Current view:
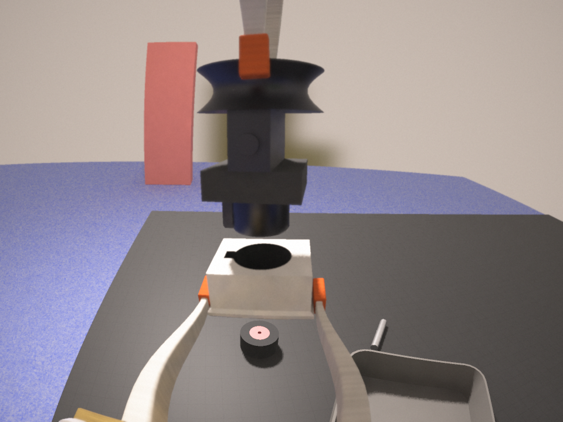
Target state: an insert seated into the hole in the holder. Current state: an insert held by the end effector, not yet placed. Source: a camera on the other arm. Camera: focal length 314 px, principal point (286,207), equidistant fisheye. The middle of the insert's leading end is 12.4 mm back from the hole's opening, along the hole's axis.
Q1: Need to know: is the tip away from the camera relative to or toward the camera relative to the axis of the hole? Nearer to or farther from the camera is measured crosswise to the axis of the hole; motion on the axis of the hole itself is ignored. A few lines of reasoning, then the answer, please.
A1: Tip at (261,227), hole at (262,255)
Gap along the axis ≈ 12.4 mm
Pushed straight in, it lands at (261,250)
Its miss has a component of 4.7 px away from the camera
Scale that way ≈ 0.93 px/mm
Offset = 4.7 / 0.93 = 5.1 mm
Answer: Away
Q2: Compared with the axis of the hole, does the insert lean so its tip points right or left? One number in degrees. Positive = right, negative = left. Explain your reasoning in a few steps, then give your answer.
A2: Tip at (261,227)
50 mm back along its center line: (260,120)
If it were straight, that would be at (258,121)
The difference has a component of 1.9 px right
At about 2.26 px/mm, that's 1.9 / 2.26 = 0.8 mm
Its back end leans asin(0.8 / 50) = 1° that way, so its tip points left
Answer: -1
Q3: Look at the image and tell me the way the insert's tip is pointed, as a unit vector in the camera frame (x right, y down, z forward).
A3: [-0.01, 0.96, 0.27]
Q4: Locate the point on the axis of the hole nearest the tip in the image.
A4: (261,231)
